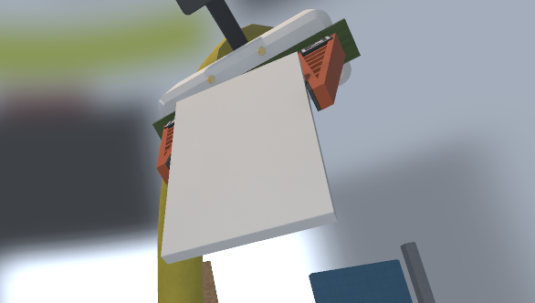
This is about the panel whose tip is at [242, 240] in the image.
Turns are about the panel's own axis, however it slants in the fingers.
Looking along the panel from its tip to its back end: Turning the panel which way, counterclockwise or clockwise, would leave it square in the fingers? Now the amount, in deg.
Counterclockwise, 3°
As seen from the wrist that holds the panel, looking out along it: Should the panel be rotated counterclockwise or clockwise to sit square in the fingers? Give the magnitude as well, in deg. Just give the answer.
Clockwise, 3°
